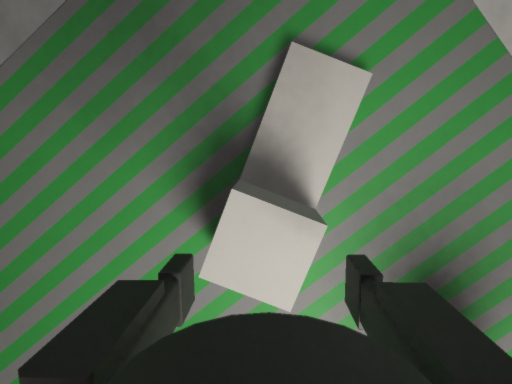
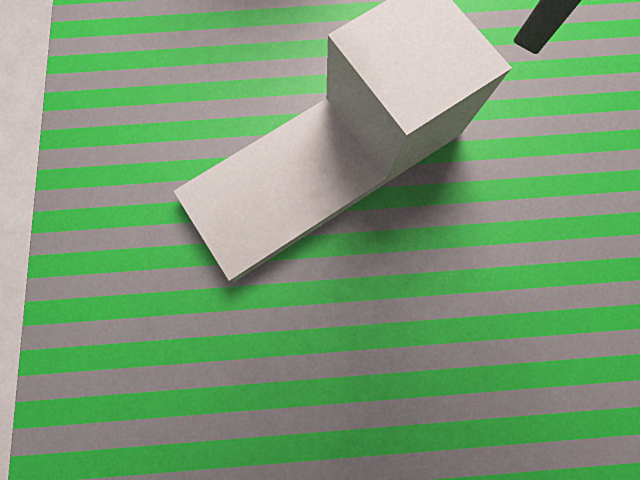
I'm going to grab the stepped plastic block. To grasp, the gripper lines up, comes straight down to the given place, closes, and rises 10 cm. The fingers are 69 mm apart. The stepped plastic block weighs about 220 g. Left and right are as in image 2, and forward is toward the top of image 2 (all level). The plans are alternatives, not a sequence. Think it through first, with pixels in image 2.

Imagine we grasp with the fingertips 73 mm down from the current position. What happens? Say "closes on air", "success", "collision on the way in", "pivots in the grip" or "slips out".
Open fingertips: [340, 63] and [450, 129]
Their height above the table: 22 mm
Way in: a finger hits the stepped plastic block at [495, 69].
Answer: collision on the way in

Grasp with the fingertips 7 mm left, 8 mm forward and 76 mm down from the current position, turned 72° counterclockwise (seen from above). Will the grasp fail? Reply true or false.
Open fingertips: [328, 121] and [427, 53]
Their height above the table: 19 mm
Way in: clear.
The fingers overlap it by 39 mm from their tips.
Width at the pads: 56 mm
Once gripped, the pads press on it head-on.
Weight: about 220 g
Center of mass: [373, 115], 23 mm horizontally from the middle of where it's gripped
The pads can hold that.
Answer: false
